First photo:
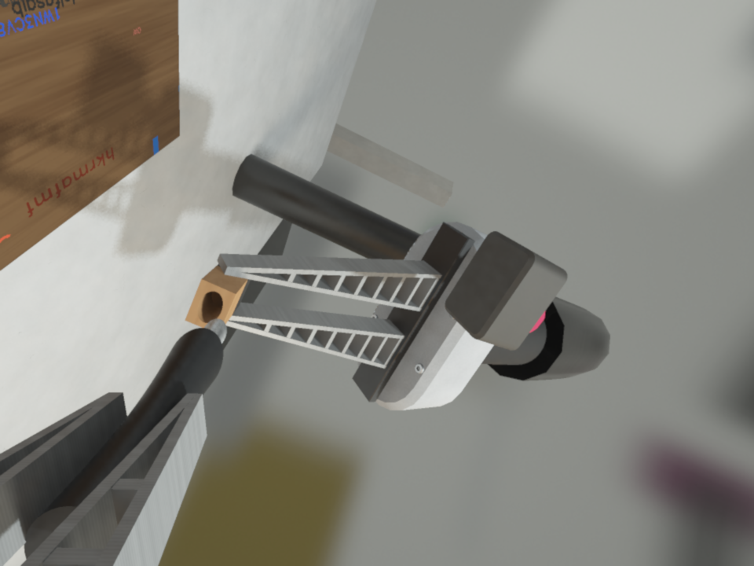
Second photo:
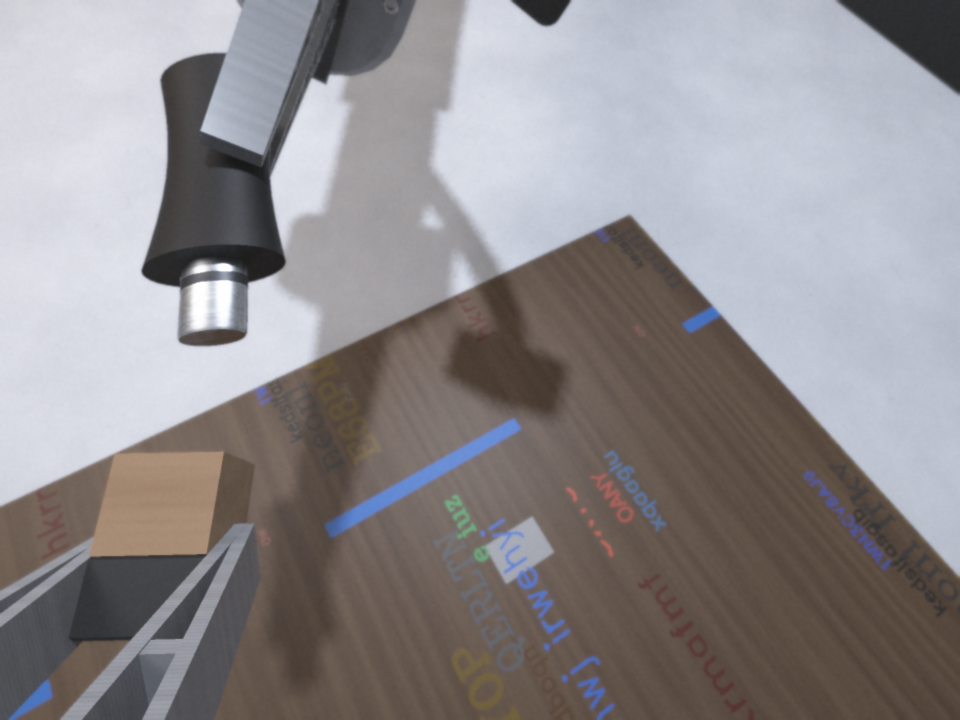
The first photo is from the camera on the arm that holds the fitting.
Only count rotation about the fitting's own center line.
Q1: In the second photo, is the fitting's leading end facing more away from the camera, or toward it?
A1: toward
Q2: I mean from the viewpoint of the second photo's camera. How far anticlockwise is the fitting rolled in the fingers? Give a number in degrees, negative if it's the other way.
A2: 29
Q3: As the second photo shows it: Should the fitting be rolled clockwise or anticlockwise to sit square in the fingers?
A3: clockwise
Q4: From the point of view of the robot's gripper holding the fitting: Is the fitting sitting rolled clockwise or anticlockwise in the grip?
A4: clockwise
